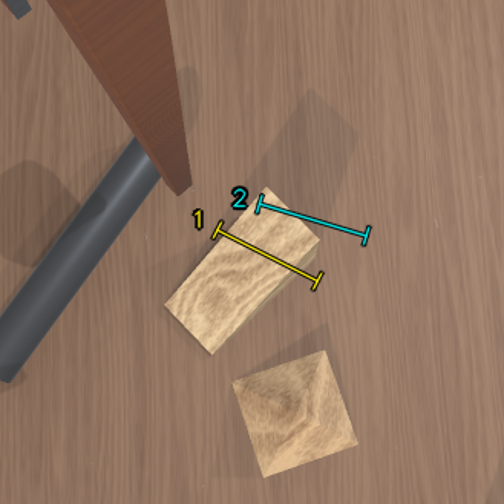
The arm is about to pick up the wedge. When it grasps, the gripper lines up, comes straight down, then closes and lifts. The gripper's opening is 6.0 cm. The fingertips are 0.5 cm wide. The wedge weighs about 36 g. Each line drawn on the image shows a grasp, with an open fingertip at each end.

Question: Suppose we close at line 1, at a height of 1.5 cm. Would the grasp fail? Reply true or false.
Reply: false
